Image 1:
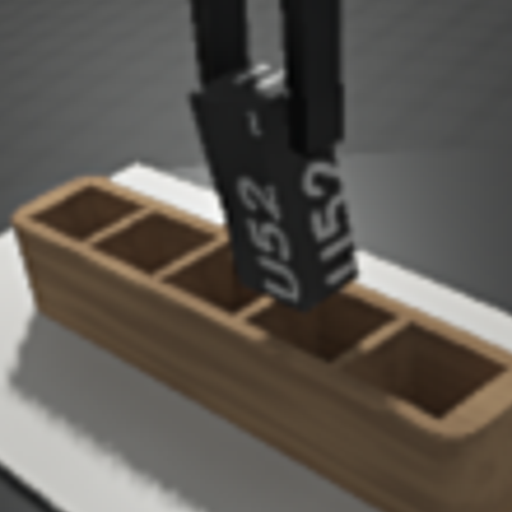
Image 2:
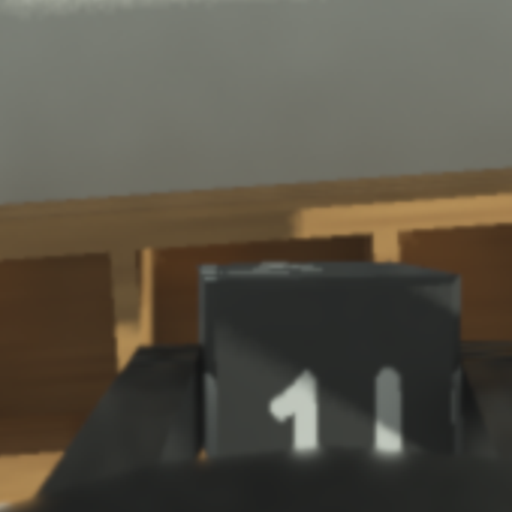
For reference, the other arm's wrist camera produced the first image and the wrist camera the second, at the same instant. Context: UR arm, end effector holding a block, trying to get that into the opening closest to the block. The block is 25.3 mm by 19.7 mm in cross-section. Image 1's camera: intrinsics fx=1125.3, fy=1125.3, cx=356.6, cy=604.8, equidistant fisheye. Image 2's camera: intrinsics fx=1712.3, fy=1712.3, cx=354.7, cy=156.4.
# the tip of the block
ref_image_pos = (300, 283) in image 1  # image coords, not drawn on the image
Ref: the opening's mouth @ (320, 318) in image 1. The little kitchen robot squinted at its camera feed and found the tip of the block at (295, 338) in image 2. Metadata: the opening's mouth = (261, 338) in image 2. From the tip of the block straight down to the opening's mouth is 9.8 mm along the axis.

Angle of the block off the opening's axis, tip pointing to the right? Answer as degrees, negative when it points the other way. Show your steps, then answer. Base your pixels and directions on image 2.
Tip at (295, 338)
50 mm back along its center line: (329, 371)
If it were straight, that would be at (301, 414)
The difference has a component of 28.2 px to the right
At about 9.78 px/mm, that's 28.2 / 9.78 = 2.9 mm
Its tail end leans asin(2.9 / 50) = 3° that way, so its tip points to the left
=> -3
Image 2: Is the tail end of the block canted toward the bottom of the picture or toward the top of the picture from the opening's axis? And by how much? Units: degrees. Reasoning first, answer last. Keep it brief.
Tip at (295, 338)
50 mm back along its center line: (329, 371)
If it were straight, that would be at (301, 414)
The difference has a component of 42.4 px toward the top of the picture
At about 9.7 px/mm, that's 42.4 / 9.7 = 4.4 mm
Its tail end leans asin(4.4 / 50) = 5° that way, so its tip points toward the bottom of the picture
=> Up, 5°
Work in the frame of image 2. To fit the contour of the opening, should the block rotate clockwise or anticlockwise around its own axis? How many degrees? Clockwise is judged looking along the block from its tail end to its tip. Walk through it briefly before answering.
Across its tip, its midline runs from (206, 340) to (383, 336)
Matched to the opening, that would run from (206, 345) to (383, 330)
So it's rolled about 3° clockwise
=> Anticlockwise, 3°
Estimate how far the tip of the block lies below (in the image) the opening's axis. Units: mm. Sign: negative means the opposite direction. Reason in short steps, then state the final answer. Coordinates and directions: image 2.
Tip at (295, 338), opening at (261, 338)
Gap along the axis ≈ 9.8 mm
Pushed straight in, it lands at (294, 326)
Its miss has a component of 11.9 px toward the top of the picture
Scale that way ≈ 7.25 px/mm
Offset = 11.9 / 7.25 = 1.6 mm
=> -1.6
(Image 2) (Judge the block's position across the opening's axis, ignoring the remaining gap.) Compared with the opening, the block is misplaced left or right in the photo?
Right
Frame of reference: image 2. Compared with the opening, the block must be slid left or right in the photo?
Left
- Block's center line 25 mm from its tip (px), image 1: (280, 200)
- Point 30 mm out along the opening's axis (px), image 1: (309, 218)
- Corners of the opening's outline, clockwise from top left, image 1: (241, 320), (313, 277), (401, 316), (328, 364)
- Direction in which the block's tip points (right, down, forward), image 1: [0.17, 0.64, 0.75]
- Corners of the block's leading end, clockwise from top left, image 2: (205, 272), (382, 268), (385, 403), (207, 408)
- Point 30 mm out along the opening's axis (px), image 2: (259, 378)
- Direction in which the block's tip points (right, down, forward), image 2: [-0.10, 0.04, 0.99]
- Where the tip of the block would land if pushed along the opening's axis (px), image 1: (304, 314)
